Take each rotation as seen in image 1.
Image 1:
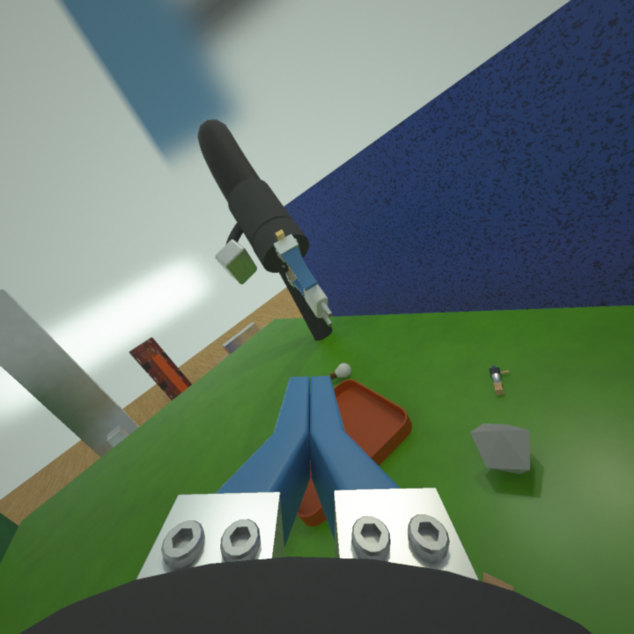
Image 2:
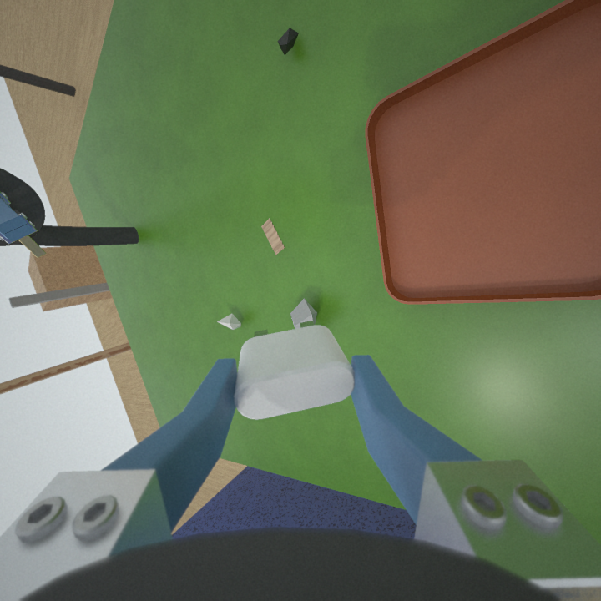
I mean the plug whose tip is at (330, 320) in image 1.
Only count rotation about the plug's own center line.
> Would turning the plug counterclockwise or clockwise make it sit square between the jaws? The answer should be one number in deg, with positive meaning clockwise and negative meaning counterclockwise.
-7
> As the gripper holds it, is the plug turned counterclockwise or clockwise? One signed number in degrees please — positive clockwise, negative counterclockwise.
7
